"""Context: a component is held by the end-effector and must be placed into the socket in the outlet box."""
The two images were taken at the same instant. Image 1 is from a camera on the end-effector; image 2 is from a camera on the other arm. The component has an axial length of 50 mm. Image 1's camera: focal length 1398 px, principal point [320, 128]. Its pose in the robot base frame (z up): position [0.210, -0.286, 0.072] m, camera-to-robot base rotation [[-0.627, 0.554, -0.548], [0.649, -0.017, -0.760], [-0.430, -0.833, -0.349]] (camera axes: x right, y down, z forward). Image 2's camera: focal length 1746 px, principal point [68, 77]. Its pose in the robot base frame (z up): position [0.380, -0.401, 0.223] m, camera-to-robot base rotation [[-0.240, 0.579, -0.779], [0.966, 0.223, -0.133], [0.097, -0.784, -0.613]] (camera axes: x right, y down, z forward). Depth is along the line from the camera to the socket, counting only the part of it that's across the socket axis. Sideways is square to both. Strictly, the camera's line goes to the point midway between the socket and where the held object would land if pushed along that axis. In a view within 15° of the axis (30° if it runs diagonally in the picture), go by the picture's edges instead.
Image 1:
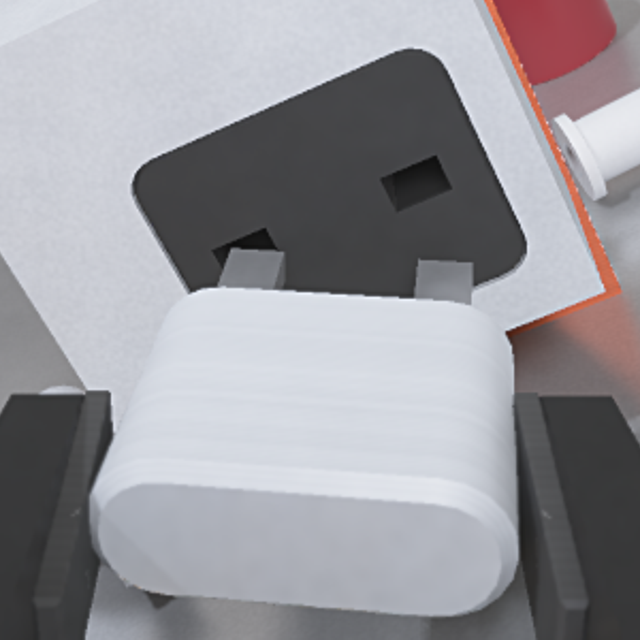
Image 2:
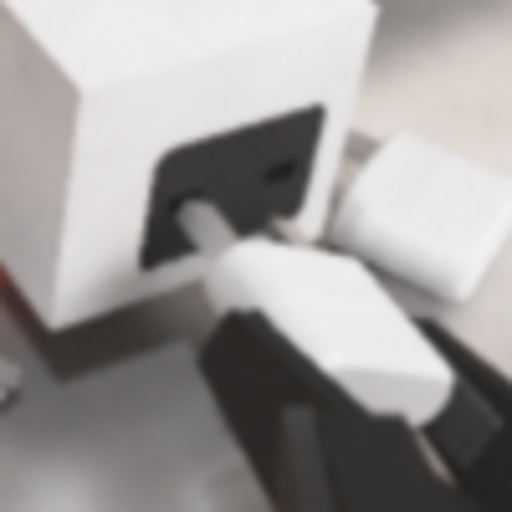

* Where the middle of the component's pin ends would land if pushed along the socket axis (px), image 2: [228, 209]
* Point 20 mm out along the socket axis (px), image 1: [330, 306]
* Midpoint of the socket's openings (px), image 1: [330, 220]
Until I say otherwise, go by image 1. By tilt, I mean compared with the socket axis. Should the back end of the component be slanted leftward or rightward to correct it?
It should be slanted rightward.
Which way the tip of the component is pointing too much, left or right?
It points too much to the right.
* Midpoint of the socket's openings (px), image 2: [232, 187]
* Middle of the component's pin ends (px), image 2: [235, 218]
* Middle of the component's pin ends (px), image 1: [351, 268]
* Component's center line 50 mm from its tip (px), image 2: [376, 396]
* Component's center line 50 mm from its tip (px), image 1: [296, 548]
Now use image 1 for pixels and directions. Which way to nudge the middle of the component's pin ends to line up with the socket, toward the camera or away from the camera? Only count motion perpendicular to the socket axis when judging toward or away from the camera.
Toward
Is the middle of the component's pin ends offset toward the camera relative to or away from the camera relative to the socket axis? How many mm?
Away, 5.1 mm
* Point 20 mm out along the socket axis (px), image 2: [292, 254]
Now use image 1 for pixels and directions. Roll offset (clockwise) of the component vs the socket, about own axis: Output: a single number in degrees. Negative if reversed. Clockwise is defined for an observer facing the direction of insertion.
25.9
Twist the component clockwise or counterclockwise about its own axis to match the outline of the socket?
Counterclockwise
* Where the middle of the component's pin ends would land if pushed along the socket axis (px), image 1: [350, 258]
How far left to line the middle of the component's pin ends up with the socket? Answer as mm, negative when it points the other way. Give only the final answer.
2.3
